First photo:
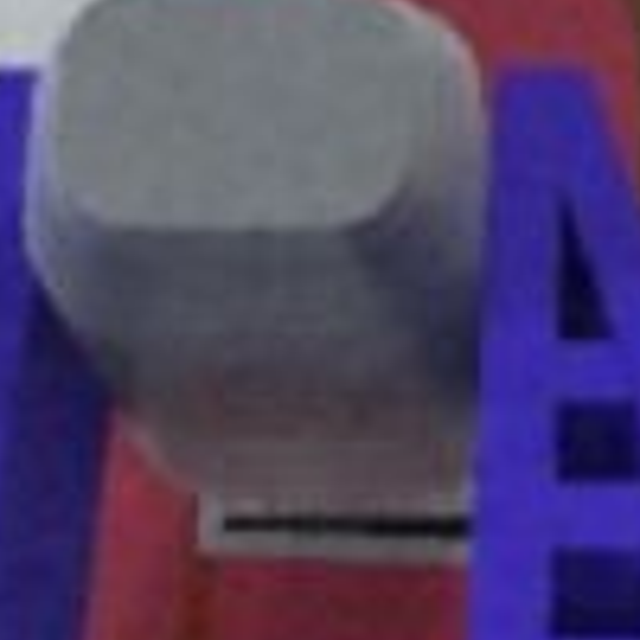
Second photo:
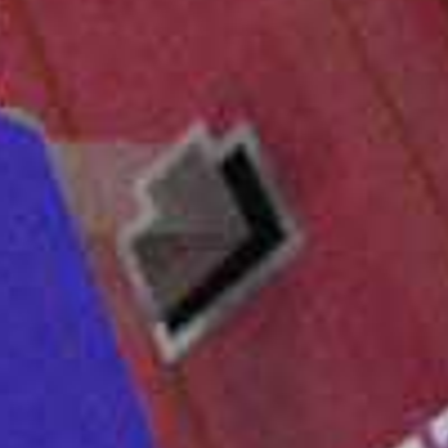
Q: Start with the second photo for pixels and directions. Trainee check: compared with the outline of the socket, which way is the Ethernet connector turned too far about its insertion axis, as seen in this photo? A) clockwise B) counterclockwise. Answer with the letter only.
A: B
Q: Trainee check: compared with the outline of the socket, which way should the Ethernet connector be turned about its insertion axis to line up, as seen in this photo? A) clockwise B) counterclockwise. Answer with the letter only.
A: A
